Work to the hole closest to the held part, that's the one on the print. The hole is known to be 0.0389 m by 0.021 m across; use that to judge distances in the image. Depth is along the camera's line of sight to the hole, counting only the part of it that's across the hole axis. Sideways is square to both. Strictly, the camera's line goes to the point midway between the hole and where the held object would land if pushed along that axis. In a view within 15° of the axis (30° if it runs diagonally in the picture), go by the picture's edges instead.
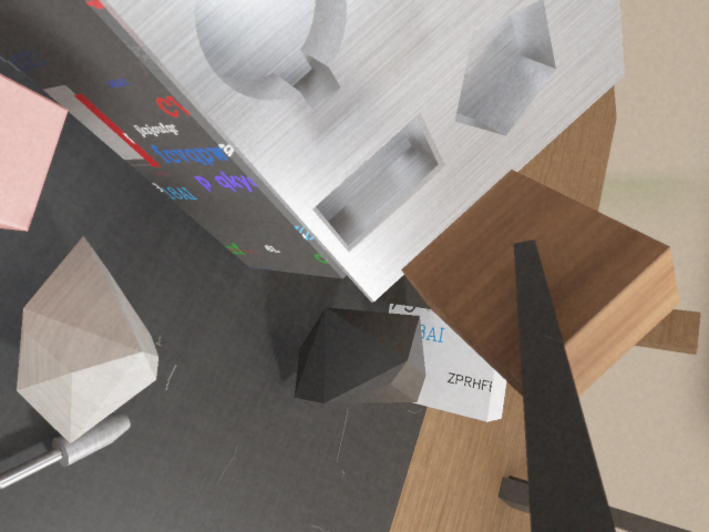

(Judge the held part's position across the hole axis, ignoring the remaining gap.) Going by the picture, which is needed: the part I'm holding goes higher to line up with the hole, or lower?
lower
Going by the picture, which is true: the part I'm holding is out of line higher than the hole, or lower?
higher
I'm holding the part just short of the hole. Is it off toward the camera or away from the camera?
It's off away from the camera.
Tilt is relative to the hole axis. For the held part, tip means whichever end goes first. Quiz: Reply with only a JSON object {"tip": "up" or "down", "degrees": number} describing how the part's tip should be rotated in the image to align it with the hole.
{"tip": "up", "degrees": 2}
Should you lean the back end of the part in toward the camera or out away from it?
away
